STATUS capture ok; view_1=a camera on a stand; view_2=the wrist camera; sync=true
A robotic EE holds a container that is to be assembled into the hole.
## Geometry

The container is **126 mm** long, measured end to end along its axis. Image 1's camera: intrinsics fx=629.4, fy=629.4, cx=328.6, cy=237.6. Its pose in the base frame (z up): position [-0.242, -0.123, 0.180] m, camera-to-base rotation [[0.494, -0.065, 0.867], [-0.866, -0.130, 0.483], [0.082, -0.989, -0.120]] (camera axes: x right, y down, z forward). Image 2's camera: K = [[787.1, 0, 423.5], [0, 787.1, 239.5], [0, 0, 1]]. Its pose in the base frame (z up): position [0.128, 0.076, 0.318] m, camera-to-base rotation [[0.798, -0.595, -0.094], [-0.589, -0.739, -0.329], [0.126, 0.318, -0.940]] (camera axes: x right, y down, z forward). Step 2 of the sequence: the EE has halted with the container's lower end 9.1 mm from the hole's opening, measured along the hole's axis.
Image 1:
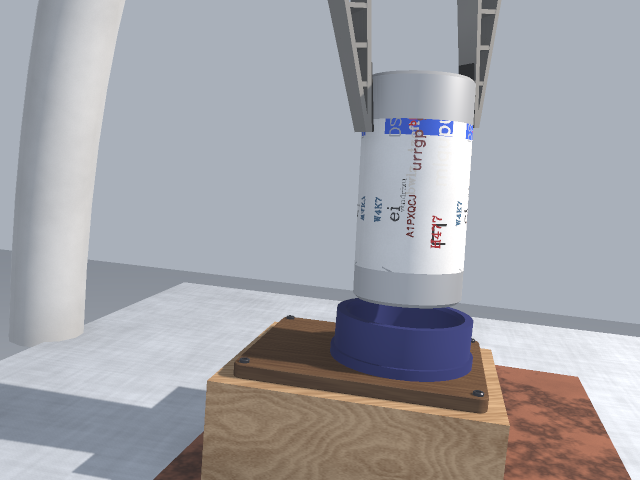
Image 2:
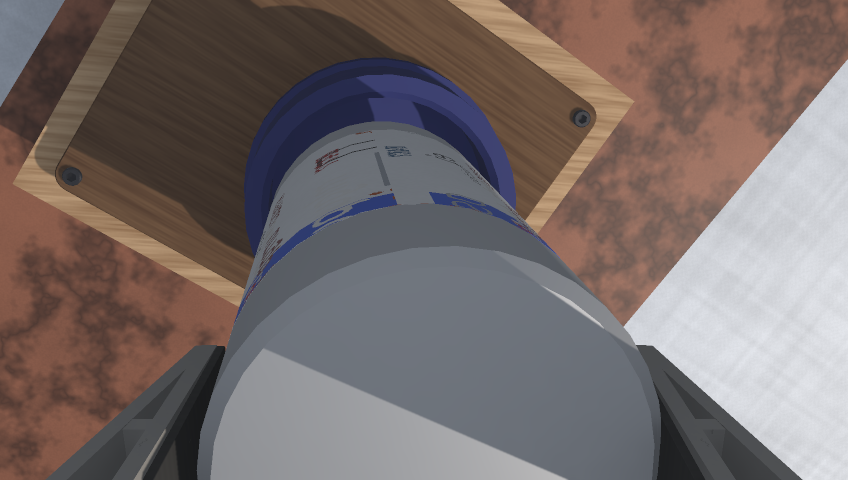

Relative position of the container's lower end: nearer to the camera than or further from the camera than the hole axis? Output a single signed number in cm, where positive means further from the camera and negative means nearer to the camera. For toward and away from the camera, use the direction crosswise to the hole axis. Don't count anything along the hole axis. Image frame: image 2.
+0.24
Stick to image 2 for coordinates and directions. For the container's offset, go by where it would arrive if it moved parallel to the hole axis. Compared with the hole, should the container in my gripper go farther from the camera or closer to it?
It should go closer to the camera.
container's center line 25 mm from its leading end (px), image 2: (387, 256)
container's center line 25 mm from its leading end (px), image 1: (409, 256)
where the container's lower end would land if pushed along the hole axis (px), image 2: (378, 221)
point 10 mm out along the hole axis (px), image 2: (385, 222)
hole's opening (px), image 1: (404, 312)
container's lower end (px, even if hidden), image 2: (381, 230)
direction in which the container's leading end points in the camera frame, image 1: [-0.05, 1.00, 0.08]
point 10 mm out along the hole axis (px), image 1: (406, 295)
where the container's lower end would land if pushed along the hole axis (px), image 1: (405, 313)
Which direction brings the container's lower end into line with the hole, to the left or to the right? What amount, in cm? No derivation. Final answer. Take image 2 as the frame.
0.19 cm right
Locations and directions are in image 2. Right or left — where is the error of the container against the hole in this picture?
Left
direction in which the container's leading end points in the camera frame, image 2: [-0.11, -0.27, 0.96]
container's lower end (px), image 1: (406, 298)
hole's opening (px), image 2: (383, 212)
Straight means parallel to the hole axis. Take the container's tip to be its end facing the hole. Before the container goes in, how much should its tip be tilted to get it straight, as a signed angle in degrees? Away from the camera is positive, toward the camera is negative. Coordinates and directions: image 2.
-3°
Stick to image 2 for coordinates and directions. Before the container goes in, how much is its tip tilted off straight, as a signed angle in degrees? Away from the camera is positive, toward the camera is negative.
+3°
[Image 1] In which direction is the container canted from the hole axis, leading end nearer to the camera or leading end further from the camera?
nearer
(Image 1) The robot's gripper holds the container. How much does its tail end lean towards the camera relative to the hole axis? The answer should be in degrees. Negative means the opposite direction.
-2
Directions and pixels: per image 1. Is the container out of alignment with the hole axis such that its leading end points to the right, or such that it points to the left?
right
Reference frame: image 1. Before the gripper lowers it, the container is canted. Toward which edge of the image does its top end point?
Left
